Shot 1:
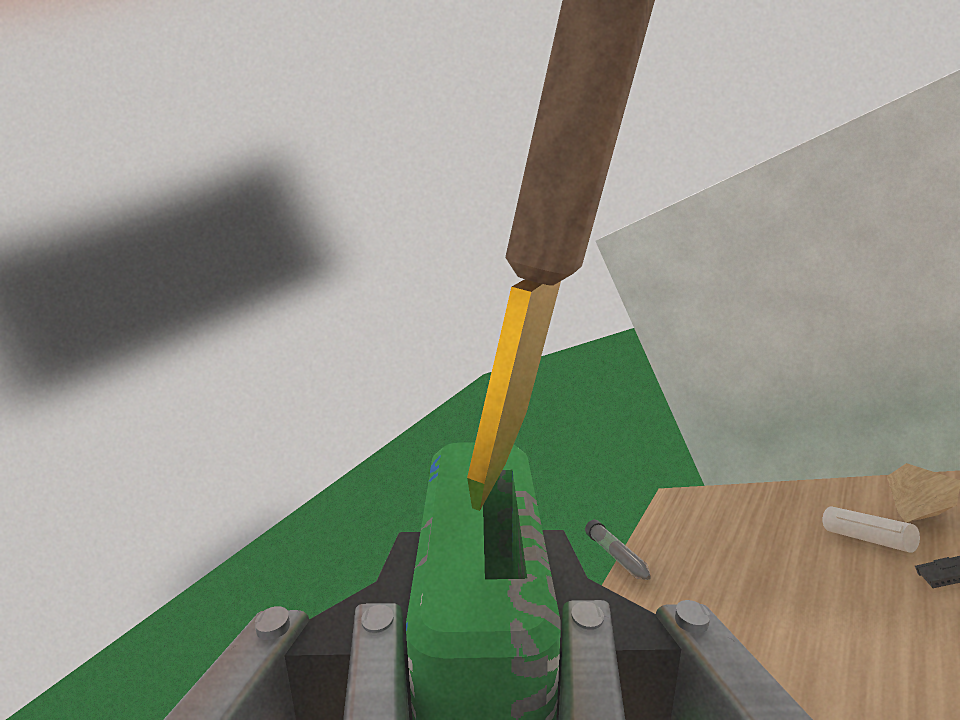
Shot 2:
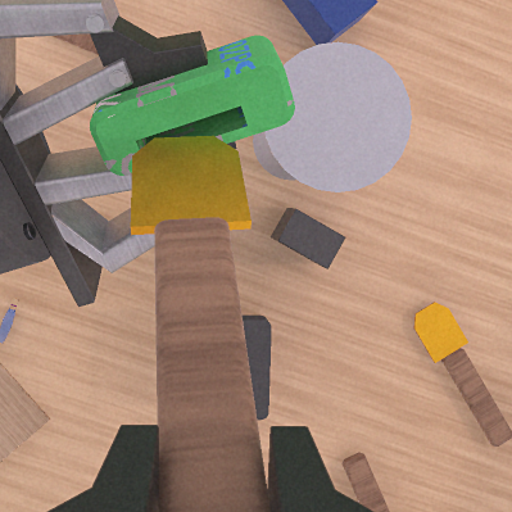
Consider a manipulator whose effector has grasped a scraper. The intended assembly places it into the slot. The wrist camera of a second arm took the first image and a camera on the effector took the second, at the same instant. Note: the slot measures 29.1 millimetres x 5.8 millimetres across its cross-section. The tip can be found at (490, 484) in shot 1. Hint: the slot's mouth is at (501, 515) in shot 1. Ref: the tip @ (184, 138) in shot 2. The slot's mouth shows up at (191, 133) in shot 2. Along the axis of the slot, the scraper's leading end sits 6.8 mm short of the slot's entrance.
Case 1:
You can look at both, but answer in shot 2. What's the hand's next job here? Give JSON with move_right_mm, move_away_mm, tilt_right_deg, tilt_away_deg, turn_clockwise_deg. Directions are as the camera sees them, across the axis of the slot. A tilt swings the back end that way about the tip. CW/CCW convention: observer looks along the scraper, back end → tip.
{"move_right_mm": 1.9, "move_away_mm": 1.2, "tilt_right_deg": -2, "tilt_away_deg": -12, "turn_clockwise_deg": -18}

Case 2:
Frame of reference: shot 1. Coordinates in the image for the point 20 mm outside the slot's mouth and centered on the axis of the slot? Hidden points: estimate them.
(500, 402)

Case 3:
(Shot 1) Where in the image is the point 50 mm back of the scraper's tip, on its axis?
(574, 148)

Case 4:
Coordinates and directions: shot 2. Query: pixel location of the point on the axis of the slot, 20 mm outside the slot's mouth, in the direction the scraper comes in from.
(192, 164)

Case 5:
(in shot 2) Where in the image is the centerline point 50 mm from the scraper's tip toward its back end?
(196, 284)

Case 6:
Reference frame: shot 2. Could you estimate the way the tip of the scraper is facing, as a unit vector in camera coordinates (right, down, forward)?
[-0.09, -0.64, 0.77]

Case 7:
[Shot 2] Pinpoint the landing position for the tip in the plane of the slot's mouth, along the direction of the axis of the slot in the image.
(184, 129)

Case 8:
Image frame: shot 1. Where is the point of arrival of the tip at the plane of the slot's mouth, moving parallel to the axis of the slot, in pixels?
(490, 521)

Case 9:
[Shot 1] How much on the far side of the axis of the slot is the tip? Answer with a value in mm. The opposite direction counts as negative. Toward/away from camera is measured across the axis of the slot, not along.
-2
